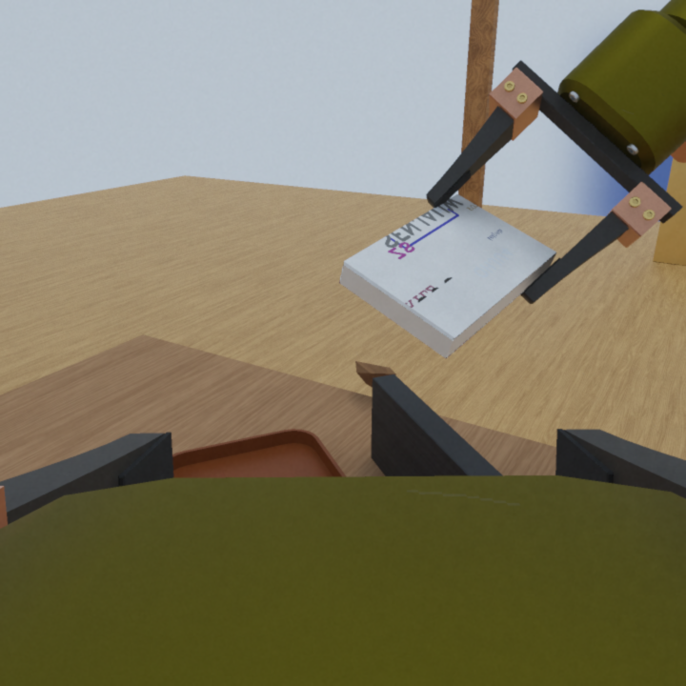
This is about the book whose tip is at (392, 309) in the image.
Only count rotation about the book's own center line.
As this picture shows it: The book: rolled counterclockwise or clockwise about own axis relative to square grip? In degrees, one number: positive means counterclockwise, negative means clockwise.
+15
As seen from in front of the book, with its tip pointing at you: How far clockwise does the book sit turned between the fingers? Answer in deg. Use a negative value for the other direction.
-15
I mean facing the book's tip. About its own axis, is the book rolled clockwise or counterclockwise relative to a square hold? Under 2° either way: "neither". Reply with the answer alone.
counterclockwise
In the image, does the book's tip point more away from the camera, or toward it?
toward
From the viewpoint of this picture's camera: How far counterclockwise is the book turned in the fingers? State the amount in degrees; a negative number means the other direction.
+15
